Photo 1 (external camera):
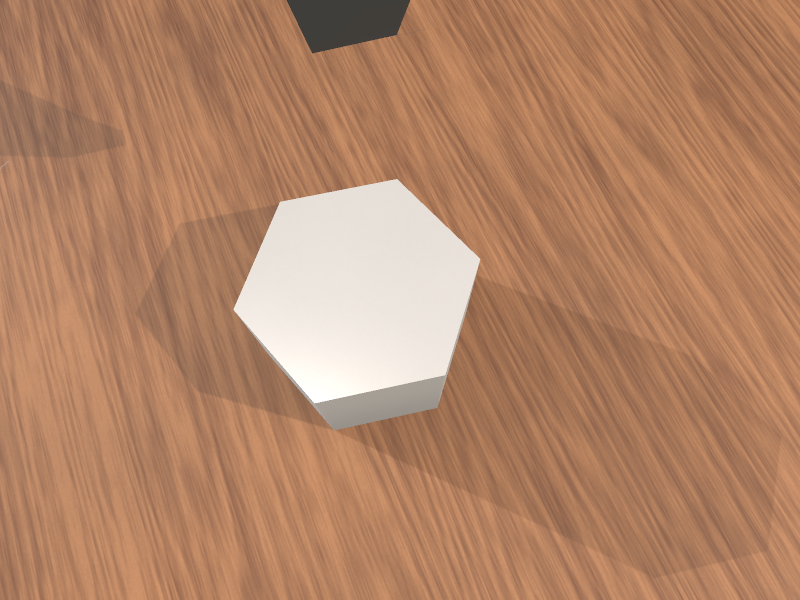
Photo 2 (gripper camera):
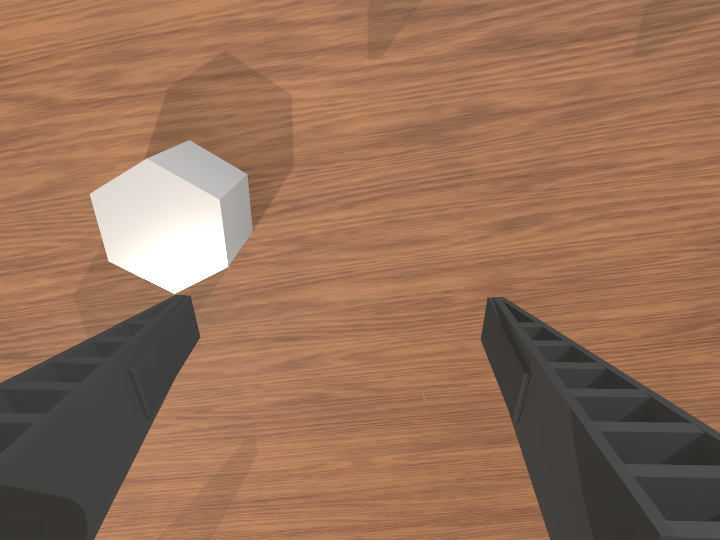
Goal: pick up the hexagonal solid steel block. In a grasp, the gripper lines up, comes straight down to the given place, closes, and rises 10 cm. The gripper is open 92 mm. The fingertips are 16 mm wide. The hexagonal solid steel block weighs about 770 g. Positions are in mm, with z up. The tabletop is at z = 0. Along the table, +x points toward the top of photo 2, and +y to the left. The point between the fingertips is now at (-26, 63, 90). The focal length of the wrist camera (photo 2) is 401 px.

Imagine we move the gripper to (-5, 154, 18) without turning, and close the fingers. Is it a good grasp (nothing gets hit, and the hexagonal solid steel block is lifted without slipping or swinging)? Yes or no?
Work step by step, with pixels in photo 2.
Open fingertips: (52, 188) and (249, 188)
Their height above the table: 18 mm
Way in: clear.
The fingers overlap it by 23 mm from their tips.
Width at the pads: 52 mm
Once gripped, the pads press on it head-on.
Weight: about 770 g
Center of mass: (182, 215), 13 mm horizontally from the middle of where it's gripped
The pads can hold that.
Answer: Yes

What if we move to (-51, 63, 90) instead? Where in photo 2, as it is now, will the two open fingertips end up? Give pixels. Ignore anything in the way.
(210, 375) and (473, 378)

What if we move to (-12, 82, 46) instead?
(186, 227) and (414, 227)

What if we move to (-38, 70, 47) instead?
(224, 283) and (438, 284)

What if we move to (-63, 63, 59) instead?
(239, 347) and (453, 349)
